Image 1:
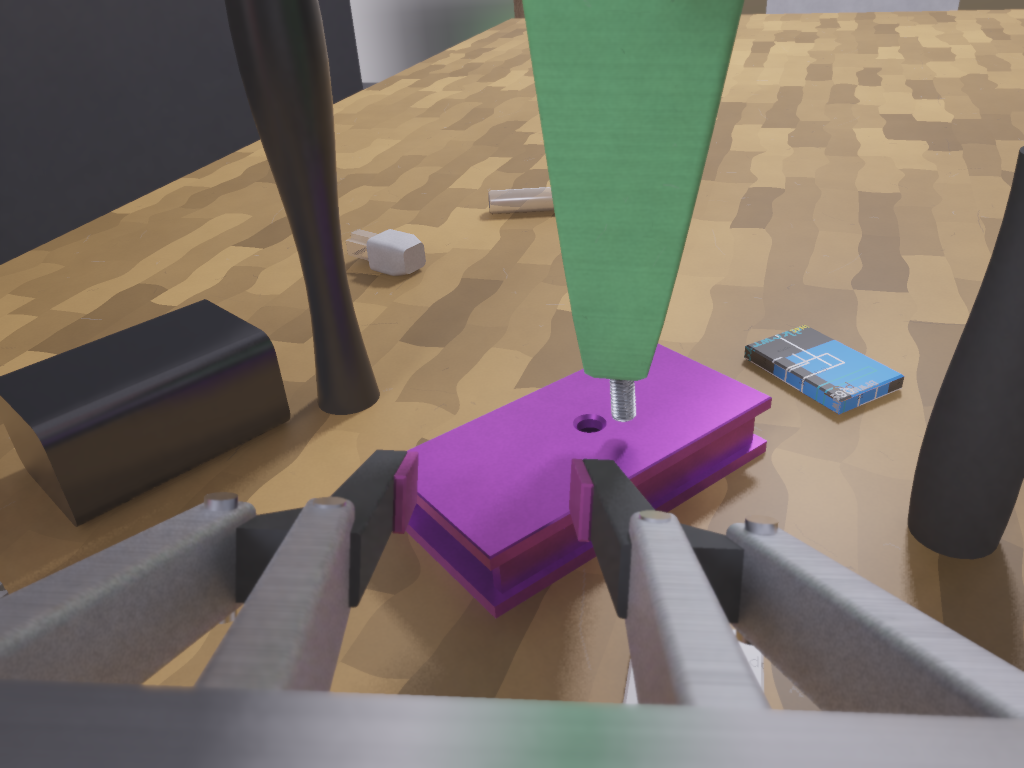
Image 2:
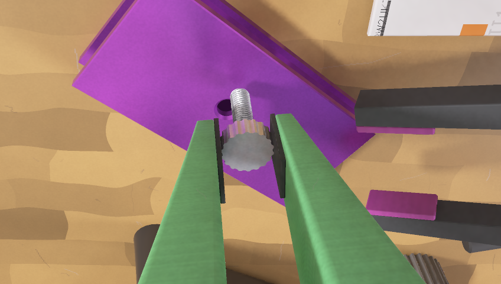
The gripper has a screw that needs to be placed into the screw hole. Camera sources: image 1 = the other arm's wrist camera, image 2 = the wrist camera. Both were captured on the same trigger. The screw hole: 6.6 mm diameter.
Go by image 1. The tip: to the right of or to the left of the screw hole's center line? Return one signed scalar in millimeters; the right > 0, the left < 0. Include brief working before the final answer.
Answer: Tip at (623, 415), screw hole at (589, 423)
Gap along the axis ≈ 5.2 mm
Pushed straight in, it lands at (623, 433)
Its miss has a component of 33.7 px to the right
Scale that way ≈ 4.03 px/mm
Offset = 33.7 / 4.03 = 8.4 mm
So: +8.4

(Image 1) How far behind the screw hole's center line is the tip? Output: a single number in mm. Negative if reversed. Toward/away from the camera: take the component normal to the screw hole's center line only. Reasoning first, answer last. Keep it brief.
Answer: Image 1: tip at (623, 415), screw hole at (589, 423)
Image 2: tip at (239, 95), screw hole at (227, 109)
Let g be the gap along the axis, d the offset away from image 1's camera, and s the offset to the right in image 1
s ≈ 8.4 mm
In image 1 it looks 1.7 mm out along the axis: 0.83 g + 0.56 d - 0.01 s = 1.7
In image 2 it looks 4.2 mm across the axis (right is positive): -1.0 d - 0.04 s = 4.2
Solving: g = 5.2 mm, d = -4.5 mm
So: -4.5
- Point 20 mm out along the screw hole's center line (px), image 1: (588, 354)
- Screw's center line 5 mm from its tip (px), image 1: (622, 398)
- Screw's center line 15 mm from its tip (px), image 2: (244, 127)
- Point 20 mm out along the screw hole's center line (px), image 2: (231, 149)
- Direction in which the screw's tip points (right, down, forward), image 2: [-0.10, -0.66, 0.74]
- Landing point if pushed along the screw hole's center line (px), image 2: (238, 85)
